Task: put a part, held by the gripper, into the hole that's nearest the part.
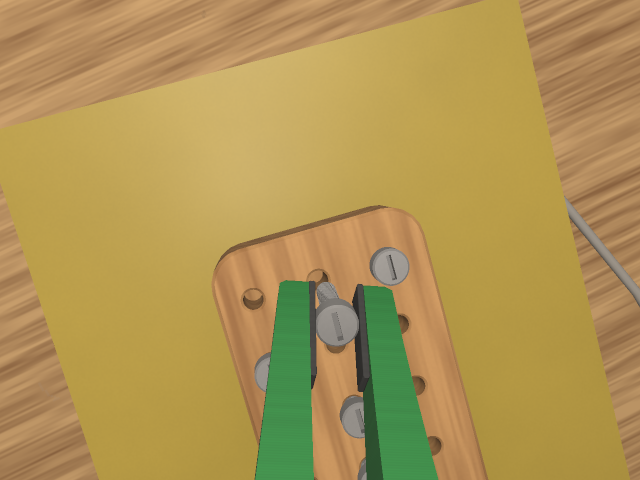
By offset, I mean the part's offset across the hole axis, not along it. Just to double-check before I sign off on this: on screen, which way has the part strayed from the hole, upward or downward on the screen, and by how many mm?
Downward, 0.9 mm
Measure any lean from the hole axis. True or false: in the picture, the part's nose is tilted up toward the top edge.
True
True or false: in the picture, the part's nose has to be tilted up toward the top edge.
False
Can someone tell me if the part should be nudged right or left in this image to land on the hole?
It should be nudged left.
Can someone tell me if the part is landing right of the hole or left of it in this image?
It's landing right of it.
